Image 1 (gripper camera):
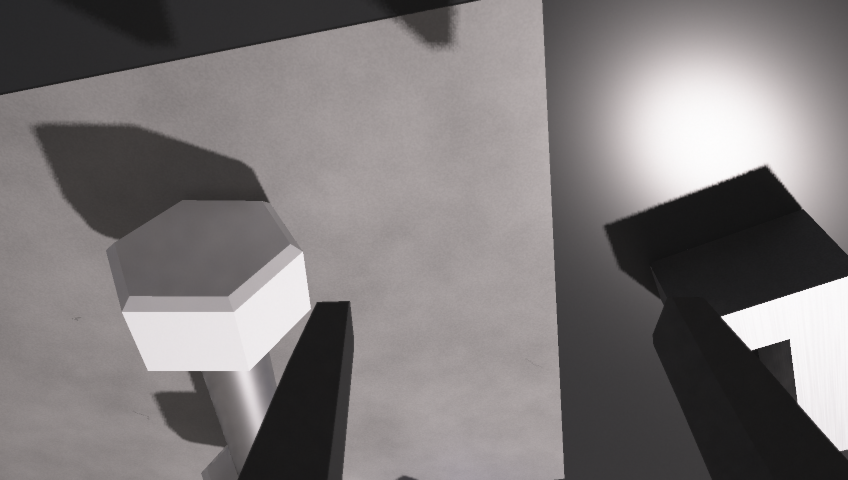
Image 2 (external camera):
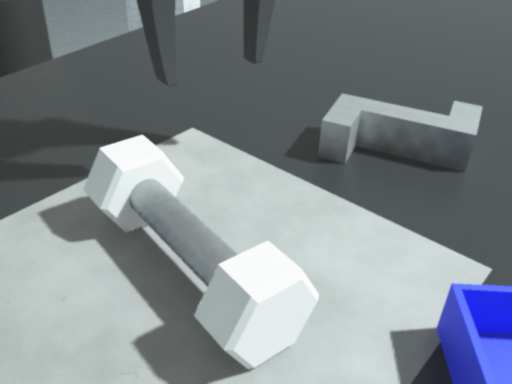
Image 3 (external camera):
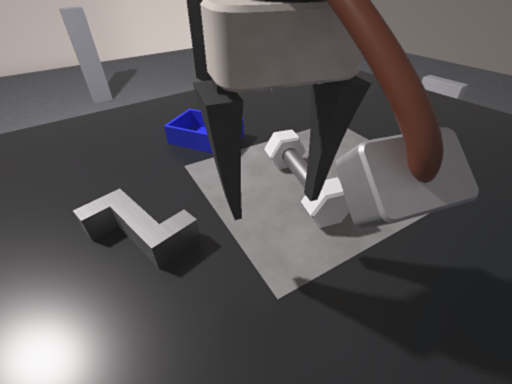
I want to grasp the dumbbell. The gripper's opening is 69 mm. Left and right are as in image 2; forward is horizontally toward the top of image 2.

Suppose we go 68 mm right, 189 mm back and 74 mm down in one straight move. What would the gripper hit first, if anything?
The dumbbell
